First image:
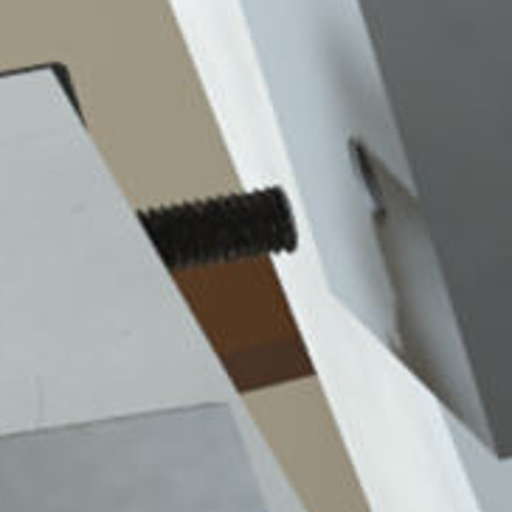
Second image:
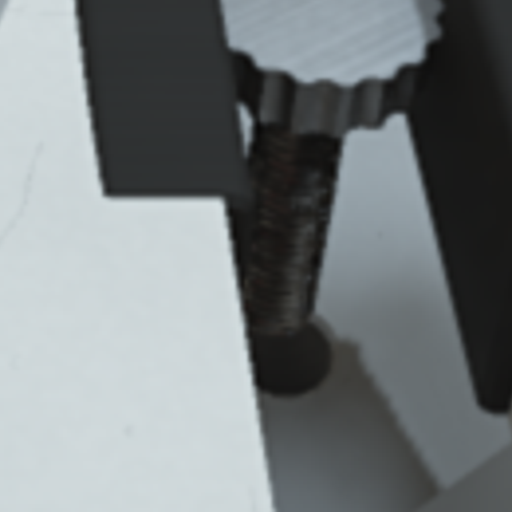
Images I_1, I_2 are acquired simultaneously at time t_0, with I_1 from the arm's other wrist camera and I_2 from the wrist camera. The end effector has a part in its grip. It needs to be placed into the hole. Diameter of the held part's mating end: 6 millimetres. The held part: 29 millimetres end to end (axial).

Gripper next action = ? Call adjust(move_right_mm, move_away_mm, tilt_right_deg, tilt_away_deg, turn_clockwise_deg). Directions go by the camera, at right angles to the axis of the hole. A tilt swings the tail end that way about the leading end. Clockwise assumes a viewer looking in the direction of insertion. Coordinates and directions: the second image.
adjust(0.9, 0.7, -5, -3, 0)
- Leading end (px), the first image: [287, 218]
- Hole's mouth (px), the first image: [366, 181]
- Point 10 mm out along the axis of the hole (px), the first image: [244, 215]
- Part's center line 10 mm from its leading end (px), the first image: [164, 239]
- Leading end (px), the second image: [270, 300]
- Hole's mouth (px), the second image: [283, 349]
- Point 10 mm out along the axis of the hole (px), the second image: [284, 263]
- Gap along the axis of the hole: 6.8 mm
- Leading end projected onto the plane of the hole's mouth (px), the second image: [270, 357]
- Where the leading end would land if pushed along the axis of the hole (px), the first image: [370, 195]
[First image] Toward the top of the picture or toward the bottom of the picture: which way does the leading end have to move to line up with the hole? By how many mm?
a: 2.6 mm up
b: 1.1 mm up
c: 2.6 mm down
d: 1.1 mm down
b
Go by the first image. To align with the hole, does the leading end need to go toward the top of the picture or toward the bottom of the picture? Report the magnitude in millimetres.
Up, 1.1 mm
